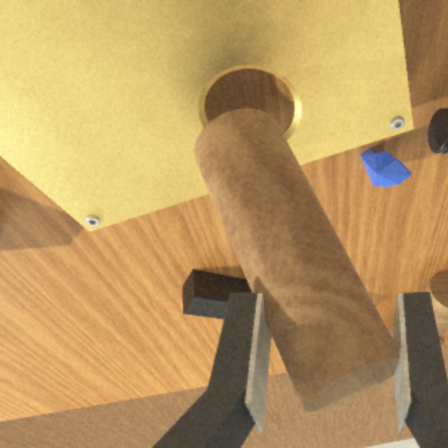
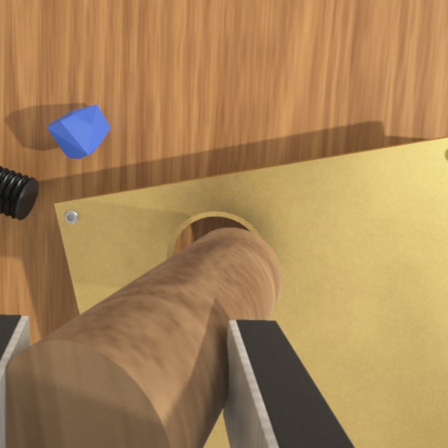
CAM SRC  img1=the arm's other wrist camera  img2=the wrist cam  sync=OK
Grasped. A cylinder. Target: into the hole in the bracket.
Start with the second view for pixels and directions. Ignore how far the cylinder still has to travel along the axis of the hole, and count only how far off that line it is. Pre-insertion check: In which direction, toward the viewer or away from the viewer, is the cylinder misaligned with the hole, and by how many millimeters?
Toward the viewer, 1 mm

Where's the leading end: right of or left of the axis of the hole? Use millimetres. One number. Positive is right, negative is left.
5

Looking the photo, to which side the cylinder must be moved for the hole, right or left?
Left

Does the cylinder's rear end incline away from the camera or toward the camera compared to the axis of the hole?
toward

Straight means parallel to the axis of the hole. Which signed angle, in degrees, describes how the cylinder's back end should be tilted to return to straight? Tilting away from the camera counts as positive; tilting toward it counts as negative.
+5°

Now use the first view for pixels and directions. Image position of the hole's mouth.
(251, 112)

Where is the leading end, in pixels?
(238, 146)

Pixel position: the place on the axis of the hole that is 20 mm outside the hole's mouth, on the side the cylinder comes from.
(257, 156)

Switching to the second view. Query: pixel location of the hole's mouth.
(216, 260)

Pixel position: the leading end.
(233, 274)

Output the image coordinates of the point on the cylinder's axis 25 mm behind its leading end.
(208, 301)

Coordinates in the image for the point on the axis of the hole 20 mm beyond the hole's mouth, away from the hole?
(214, 285)

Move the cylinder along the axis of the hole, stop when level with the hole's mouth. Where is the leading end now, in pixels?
(233, 258)

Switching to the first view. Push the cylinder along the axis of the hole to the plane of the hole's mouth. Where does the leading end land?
(235, 117)
